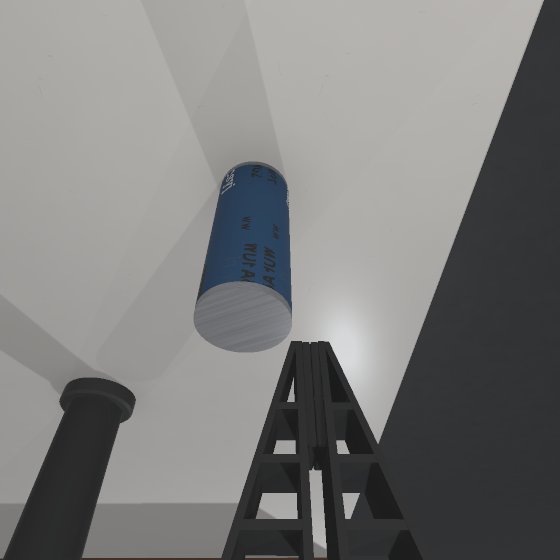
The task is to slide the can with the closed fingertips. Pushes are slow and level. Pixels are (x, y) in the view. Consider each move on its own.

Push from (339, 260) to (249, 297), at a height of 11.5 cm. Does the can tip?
Yes.

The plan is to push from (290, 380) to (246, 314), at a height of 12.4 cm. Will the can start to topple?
Yes.
